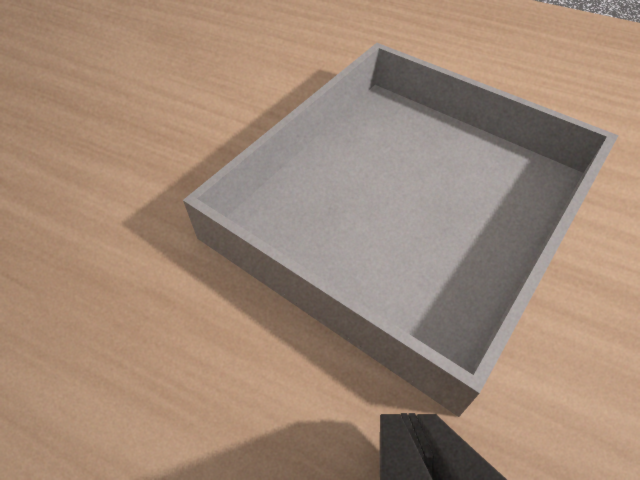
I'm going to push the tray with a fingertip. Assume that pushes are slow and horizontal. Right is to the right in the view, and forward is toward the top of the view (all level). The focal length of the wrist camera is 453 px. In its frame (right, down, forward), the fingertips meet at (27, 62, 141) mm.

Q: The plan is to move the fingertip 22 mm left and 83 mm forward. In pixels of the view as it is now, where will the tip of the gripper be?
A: (332, 228)

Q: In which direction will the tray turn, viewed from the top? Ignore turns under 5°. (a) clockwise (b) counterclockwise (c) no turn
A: a
